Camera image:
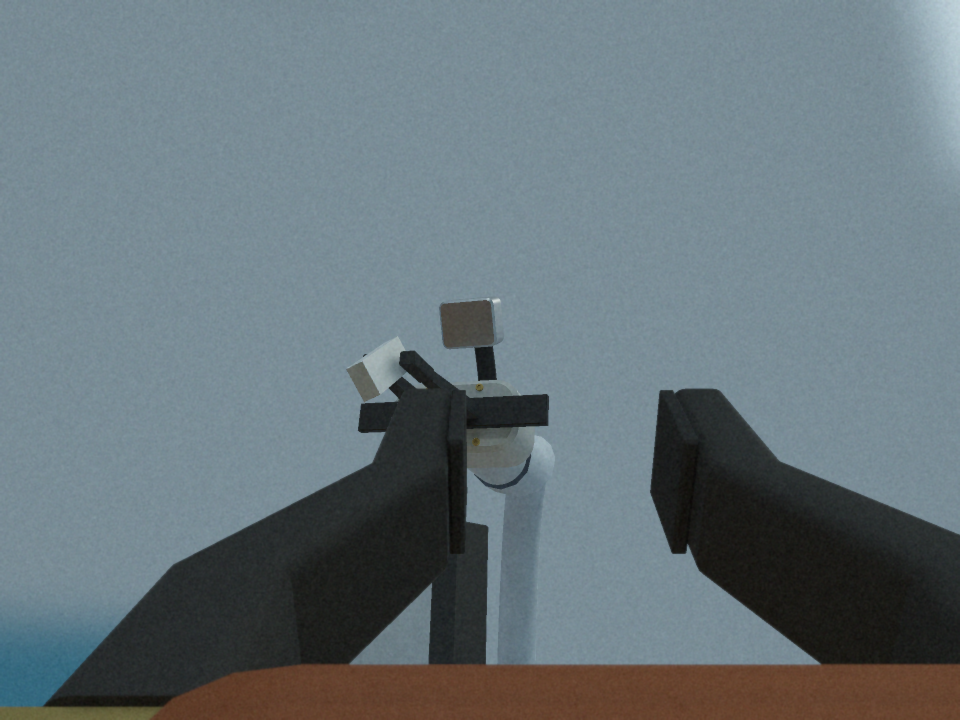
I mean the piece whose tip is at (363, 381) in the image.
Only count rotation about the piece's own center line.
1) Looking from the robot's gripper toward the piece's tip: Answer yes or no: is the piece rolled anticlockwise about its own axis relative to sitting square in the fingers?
No

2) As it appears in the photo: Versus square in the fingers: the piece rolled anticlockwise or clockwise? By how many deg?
Anticlockwise, 20°

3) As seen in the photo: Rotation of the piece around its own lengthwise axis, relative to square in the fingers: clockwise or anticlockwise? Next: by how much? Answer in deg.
Anticlockwise, 20°
